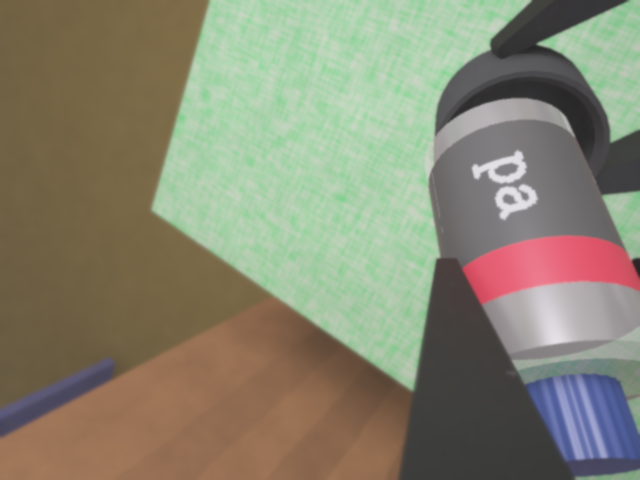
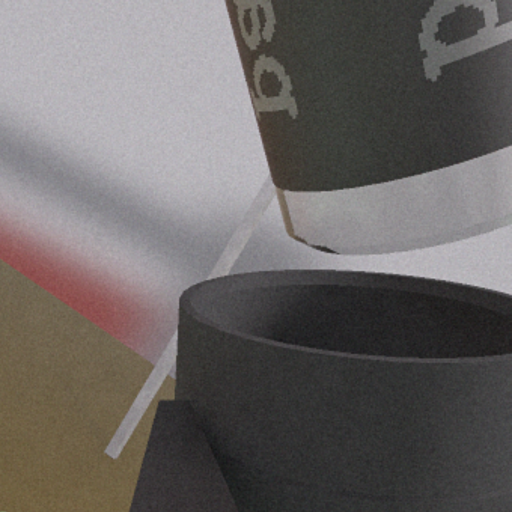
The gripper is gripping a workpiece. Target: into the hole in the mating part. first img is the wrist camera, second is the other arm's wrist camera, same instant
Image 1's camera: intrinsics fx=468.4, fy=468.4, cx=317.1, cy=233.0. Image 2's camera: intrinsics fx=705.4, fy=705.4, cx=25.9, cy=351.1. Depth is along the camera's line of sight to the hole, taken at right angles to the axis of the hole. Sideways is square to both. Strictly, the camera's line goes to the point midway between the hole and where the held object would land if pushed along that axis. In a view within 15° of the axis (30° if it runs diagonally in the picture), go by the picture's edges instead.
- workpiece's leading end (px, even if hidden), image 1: (493, 149)
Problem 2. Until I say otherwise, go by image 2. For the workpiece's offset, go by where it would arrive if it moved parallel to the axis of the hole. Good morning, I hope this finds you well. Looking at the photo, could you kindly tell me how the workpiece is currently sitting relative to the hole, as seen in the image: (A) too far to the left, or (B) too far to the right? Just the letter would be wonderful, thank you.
B
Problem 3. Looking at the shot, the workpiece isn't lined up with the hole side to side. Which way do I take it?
Left
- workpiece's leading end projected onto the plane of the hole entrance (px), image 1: (490, 129)
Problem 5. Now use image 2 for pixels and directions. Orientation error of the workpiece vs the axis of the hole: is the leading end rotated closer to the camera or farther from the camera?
farther
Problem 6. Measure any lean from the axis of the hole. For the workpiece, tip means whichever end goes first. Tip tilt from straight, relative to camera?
12° away from the camera.
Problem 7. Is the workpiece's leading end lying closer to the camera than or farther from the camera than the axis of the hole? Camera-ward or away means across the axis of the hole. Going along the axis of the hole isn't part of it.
farther
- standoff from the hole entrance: 11.5 mm
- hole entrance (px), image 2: (358, 305)
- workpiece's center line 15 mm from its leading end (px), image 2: (405, 85)
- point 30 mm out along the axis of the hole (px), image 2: (392, 41)
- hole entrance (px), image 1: (517, 152)
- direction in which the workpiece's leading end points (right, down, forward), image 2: [0.36, 0.87, 0.33]
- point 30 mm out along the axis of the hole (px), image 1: (532, 216)
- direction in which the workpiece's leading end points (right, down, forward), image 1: [0.01, -0.81, 0.59]
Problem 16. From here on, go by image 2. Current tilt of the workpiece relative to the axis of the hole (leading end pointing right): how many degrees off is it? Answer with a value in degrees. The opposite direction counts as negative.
17
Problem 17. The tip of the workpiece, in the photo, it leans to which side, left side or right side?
right
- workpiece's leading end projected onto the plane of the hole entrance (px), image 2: (414, 295)
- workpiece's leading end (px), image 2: (428, 205)
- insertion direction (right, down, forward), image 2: [0.02, 0.95, 0.31]
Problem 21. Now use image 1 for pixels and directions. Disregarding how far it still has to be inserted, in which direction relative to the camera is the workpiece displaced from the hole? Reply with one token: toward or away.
toward
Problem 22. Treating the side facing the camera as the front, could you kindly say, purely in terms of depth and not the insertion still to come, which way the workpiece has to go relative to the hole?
Toward the back
